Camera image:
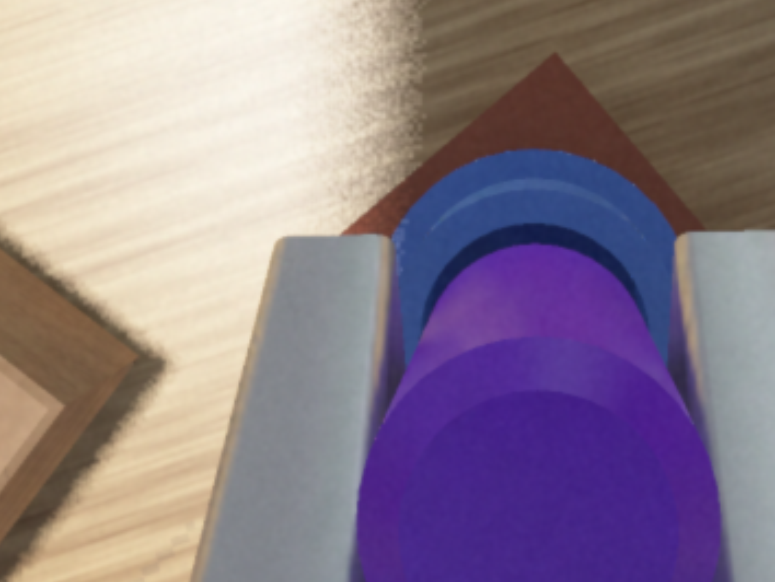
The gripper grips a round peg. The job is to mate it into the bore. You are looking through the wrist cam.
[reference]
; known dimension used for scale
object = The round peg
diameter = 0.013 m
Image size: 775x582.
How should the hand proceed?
It's lined up and straight, so slide it straight in.
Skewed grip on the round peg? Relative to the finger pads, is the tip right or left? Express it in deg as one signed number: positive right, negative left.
0
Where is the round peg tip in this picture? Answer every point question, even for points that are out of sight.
[535, 354]
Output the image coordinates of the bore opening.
[534, 338]
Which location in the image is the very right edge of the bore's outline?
[649, 339]
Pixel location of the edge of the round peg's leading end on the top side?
[535, 270]
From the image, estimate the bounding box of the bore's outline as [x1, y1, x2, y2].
[420, 223, 649, 455]
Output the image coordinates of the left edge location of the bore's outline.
[419, 338]
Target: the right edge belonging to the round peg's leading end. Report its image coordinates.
[619, 354]
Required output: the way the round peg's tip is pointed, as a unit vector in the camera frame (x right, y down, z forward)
[0.03, 0.07, 1.00]
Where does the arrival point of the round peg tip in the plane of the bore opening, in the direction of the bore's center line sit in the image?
[535, 340]
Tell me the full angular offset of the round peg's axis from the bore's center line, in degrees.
0 deg
